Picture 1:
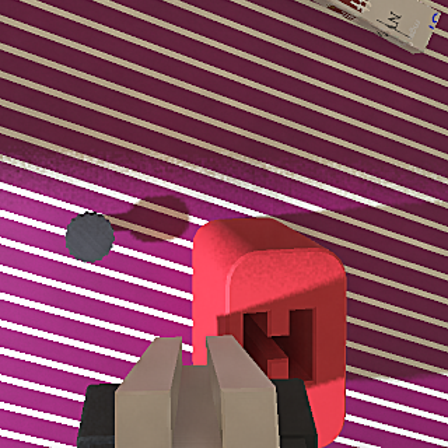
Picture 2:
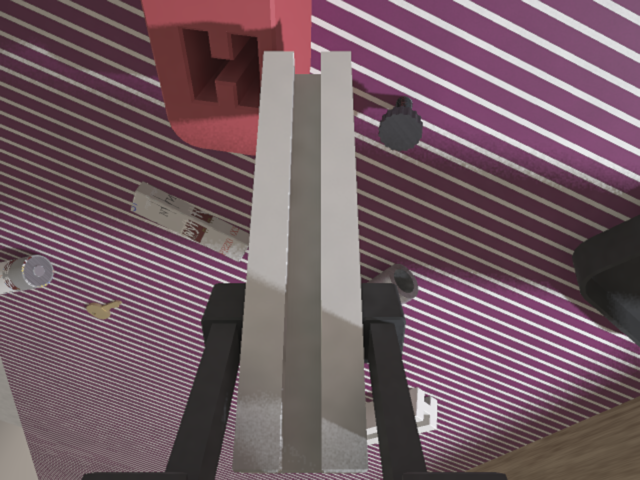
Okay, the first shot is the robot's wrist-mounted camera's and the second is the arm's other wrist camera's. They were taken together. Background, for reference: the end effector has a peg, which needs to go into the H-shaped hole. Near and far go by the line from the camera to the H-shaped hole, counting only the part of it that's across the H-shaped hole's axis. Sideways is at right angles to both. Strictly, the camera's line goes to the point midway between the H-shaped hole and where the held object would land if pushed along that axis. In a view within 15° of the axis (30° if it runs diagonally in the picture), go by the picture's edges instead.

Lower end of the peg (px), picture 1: (195, 377)
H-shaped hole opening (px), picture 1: (279, 348)
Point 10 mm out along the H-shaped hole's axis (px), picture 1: (289, 360)
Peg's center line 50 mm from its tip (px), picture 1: (195, 405)
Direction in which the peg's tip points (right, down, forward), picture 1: [0.02, 0.28, 0.96]
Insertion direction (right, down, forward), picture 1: [-0.19, -0.02, 0.98]
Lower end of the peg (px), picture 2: (308, 82)
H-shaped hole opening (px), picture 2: (223, 71)
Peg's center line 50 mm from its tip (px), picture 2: (306, 215)
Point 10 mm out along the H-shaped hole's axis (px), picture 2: (213, 85)
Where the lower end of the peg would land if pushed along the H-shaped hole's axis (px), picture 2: (313, 71)
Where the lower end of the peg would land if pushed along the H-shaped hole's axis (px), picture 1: (190, 367)
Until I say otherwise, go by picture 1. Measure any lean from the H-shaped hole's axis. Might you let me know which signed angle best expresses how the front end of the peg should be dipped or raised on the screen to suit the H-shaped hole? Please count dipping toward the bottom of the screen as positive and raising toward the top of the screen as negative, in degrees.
-17°
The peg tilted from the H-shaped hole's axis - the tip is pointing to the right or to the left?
Right
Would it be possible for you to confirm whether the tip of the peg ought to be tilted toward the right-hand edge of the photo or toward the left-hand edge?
It ought to be tilted toward the left-hand edge.
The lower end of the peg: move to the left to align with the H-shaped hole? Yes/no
No
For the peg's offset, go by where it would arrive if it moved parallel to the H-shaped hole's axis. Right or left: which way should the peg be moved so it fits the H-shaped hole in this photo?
right
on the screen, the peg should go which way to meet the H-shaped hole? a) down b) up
b
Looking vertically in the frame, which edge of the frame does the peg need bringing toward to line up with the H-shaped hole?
The top edge
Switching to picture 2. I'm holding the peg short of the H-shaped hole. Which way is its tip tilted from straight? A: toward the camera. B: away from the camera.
A
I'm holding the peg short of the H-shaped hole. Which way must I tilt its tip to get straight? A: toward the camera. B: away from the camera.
B
